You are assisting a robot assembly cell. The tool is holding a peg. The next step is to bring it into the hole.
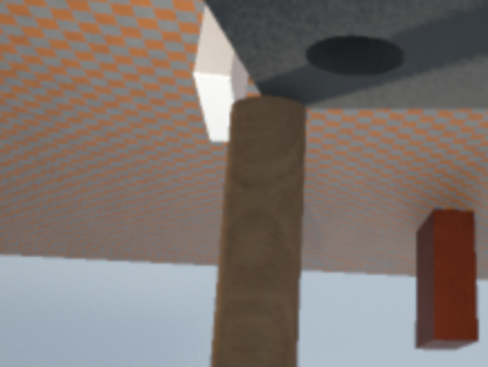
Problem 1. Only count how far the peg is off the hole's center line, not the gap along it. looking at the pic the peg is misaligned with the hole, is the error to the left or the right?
to the left
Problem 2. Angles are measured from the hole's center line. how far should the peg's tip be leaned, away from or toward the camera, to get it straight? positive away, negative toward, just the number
-2°
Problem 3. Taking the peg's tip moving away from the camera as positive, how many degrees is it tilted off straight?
2°
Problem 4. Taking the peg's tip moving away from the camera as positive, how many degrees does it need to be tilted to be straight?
-2°
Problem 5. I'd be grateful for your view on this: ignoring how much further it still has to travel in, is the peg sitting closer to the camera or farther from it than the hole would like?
farther
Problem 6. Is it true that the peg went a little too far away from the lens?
Yes
